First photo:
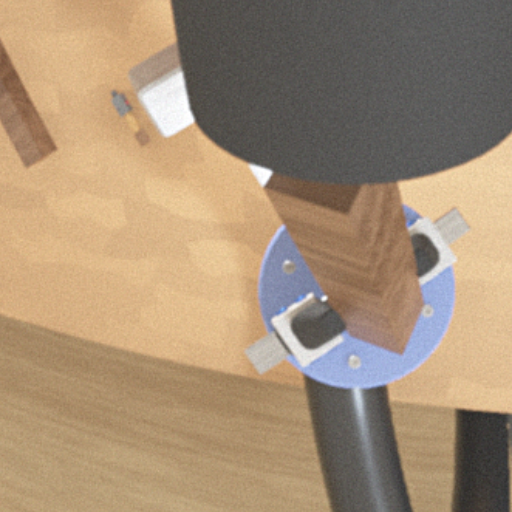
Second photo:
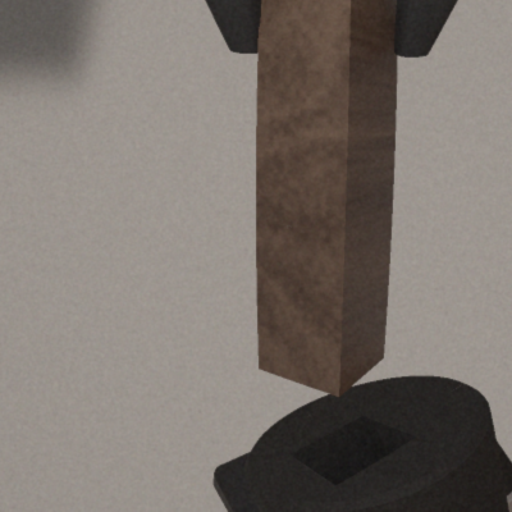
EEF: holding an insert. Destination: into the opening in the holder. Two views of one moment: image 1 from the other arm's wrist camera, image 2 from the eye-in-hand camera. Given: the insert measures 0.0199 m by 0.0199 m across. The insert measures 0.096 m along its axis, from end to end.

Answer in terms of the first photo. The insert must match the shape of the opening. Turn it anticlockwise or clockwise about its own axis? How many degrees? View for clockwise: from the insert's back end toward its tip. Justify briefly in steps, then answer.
Across its tip, its midline runs from (284,150) to (368,173)
Matched to the opening, that would run from (278,167) to (372,155)
So it's rolled about 26° anticlockwise
Answer: Clockwise, 26°
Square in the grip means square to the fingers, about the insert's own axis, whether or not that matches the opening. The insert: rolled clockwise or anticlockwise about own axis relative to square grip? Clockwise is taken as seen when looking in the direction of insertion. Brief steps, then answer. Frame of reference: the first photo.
Across its tip, its midline runs from (284,150) to (368,173)
Square in the fingers, that would run from (301,133) to (350,192)
So it's rolled about 32° clockwise
Answer: Clockwise
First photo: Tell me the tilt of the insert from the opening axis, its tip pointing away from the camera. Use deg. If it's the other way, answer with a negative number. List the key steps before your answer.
Tip at (325,161)
50 mm back along its center line: (365,264)
If it were straight, that would be at (332,310)
The difference has a component of 37.3 px further from the camera
At about 2.82 px/mm, that's 37.3 / 2.82 = 13.2 mm
Its back end leans asin(13.2 / 50) = 15° that way, so its tip points nearer to the camera
Answer: -15
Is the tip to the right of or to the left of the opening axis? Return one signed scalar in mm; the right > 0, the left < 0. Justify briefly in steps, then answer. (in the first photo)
Tip at (325,161), opening at (324,71)
Gap along the axis ≈ 21.4 mm
Pushed straight in, it lands at (321,71)
Its miss has a component of 2.6 px to the left
Scale that way ≈ 5.36 px/mm
Offset = 2.6 / 5.36 = 0.5 mm
Answer: -0.5
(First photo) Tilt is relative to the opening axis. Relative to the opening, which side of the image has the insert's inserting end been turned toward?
Left
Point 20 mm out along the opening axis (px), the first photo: (327,156)
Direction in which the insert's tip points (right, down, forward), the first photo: [-0.18, -0.58, -0.80]
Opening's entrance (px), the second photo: (350,444)
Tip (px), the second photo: (323,364)
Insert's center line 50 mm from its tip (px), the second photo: (328,130)
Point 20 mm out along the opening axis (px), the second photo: (326,368)
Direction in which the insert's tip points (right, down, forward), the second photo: [-0.02, 0.99, 0.17]
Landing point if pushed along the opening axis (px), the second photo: (348,445)
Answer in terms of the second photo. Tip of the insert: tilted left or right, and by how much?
Left by 16°
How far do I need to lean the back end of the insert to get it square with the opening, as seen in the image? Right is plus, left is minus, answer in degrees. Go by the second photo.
-16°
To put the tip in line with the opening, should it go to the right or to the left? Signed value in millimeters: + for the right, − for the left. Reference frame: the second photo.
+0.4
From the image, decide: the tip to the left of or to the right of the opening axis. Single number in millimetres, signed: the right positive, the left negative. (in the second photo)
-0.4
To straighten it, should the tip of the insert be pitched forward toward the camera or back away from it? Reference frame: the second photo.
The tip should be pitched forward toward the camera.
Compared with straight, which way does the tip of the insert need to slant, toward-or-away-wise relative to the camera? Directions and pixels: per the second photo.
Toward the camera
